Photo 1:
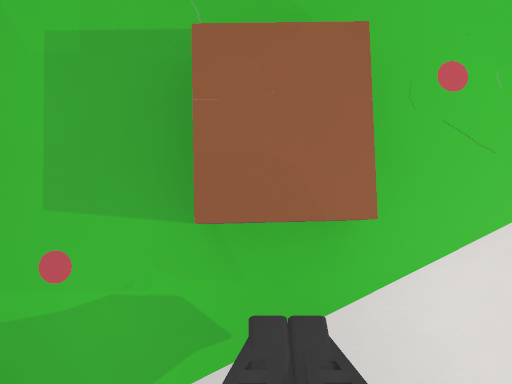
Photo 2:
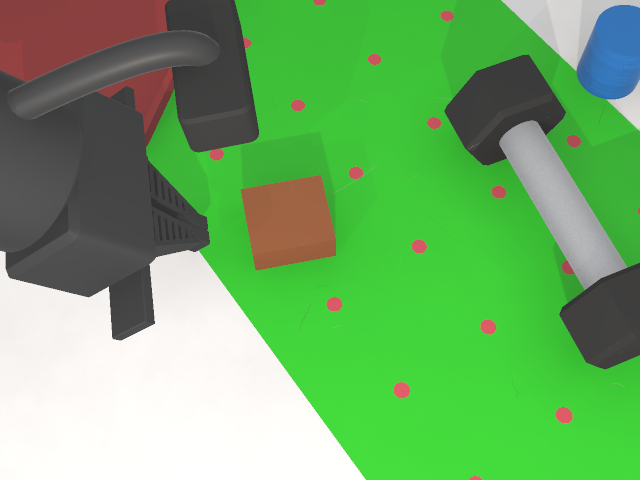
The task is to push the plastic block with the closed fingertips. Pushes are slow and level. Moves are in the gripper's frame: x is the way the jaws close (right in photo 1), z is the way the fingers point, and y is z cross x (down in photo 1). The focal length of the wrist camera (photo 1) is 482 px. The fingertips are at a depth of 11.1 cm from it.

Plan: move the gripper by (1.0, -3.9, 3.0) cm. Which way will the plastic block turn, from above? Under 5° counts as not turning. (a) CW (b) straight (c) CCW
c

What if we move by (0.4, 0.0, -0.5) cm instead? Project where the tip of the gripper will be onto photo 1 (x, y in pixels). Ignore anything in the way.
(306, 351)

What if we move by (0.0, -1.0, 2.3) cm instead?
(281, 235)
